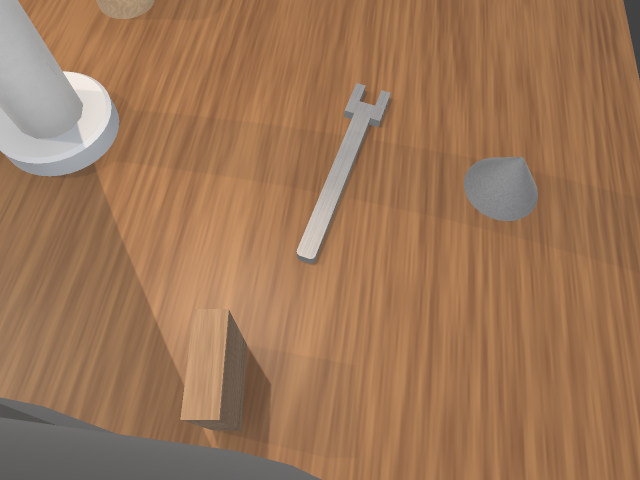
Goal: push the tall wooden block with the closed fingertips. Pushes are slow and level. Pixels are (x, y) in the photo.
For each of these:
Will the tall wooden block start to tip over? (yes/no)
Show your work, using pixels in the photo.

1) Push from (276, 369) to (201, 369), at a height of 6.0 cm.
Center of mass: (219, 375)
The push is 6.0 cm up, and the edge of the base is 0.9 cm past the center of mass.
Tipping takes table friction over about 0.1, and most tables have more.
Answer: yes
